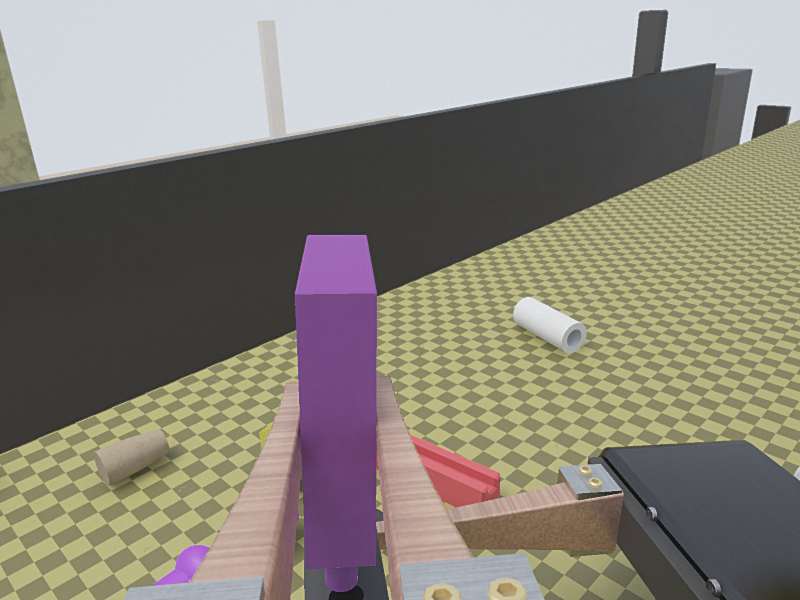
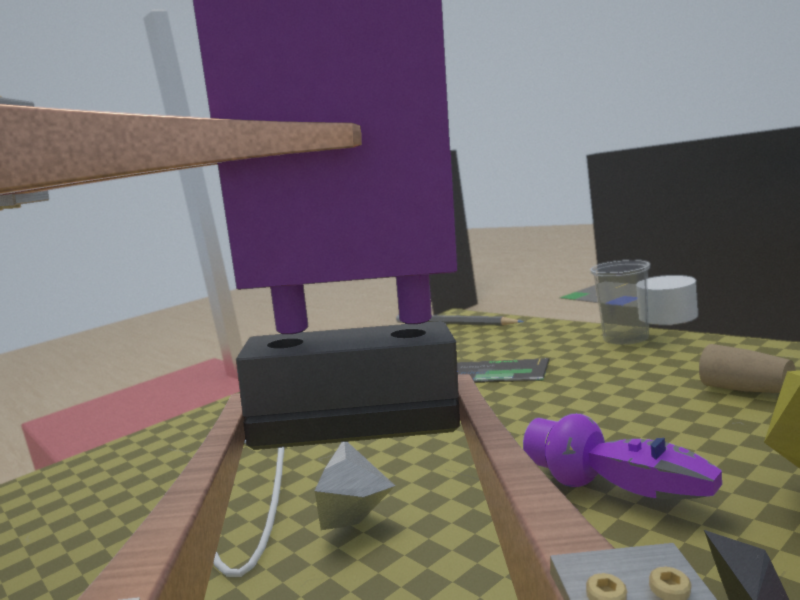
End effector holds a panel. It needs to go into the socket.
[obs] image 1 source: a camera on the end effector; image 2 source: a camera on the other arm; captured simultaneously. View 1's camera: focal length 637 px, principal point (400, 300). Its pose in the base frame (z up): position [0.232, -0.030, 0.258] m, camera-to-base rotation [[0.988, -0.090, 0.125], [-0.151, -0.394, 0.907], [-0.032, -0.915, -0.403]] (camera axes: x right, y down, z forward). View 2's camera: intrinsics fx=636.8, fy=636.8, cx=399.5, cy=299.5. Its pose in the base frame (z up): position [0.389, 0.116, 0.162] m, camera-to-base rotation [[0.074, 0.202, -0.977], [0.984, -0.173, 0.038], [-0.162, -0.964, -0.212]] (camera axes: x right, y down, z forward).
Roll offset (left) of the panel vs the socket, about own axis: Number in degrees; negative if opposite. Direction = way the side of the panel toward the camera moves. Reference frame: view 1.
3

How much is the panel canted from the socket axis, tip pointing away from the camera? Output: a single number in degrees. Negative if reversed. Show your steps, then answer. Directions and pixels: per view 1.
Tip at (341, 541)
50 mm back along its center line: (338, 381)
If it were straight, that would be at (325, 381)
The difference has a component of 1.6 px toward the camera
At about 1.64 px/mm, that's 1.6 / 1.64 = 1.0 mm
Its rear end leans asin(1.0 / 50) = 1° that way, so its tip points away from the camera
Final answer: 1

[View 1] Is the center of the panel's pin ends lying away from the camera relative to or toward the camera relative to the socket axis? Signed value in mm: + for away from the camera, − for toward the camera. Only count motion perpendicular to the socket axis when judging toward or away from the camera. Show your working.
View 1: tip at (341, 541), socket at (342, 555)
View 2: tip at (354, 325), socket at (347, 338)
Let g be the gap along the axis, d the offset away from view 1's camera, and s the offset to the right in view 1
s ≈ 0.1 mm
In view 1 it looks 3.8 mm out along the axis: 0.77 g + 0.64 d = 3.8
In view 2 it looks 2.0 mm across the axis (right is positive): 1.0 d - 0.02 s = 2.0
Solving: g = 3.3 mm, d = 2.0 mm
Final answer: 2.0

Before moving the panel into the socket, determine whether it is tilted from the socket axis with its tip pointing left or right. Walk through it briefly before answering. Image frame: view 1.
Tip at (341, 541)
50 mm back along its center line: (338, 381)
If it were straight, that would be at (325, 381)
The difference has a component of 12.8 px right
At about 3.88 px/mm, that's 12.8 / 3.88 = 3.3 mm
Its rear end leans asin(3.3 / 50) = 4° that way, so its tip points left
Final answer: Left
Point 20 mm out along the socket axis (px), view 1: (336, 495)
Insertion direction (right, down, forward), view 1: [0.05, 0.95, 0.31]
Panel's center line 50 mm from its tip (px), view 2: (333, 120)
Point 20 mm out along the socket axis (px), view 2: (340, 260)
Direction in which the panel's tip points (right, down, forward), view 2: [0.08, 0.96, 0.27]
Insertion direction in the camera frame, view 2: [0.06, 0.98, 0.20]
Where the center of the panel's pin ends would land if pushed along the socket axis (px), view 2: (355, 337)
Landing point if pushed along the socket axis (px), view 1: (342, 551)

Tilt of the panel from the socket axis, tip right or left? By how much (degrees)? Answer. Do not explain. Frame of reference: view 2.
Right, 1 degree

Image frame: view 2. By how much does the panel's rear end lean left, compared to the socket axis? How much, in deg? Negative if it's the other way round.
1

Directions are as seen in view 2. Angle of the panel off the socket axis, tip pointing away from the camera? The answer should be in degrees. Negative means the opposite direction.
4
